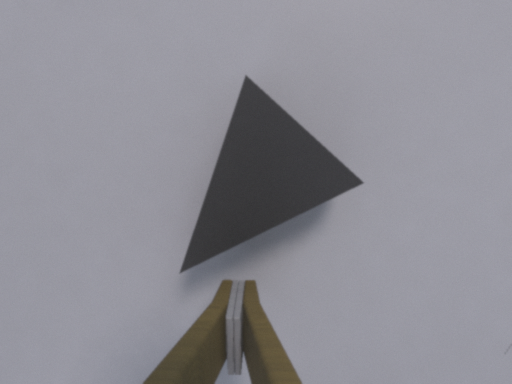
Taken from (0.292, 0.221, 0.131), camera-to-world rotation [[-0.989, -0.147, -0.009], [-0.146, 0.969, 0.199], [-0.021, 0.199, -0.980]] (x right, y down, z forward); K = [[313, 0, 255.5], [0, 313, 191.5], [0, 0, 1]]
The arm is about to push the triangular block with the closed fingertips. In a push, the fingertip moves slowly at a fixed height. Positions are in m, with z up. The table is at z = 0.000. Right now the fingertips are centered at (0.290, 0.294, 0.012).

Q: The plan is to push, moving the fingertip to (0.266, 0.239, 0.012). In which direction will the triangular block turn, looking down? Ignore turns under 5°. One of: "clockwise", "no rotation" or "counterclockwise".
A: counterclockwise

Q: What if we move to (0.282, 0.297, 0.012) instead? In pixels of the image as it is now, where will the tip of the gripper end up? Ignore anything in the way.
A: (257, 312)

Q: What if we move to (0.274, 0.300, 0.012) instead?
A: (276, 321)
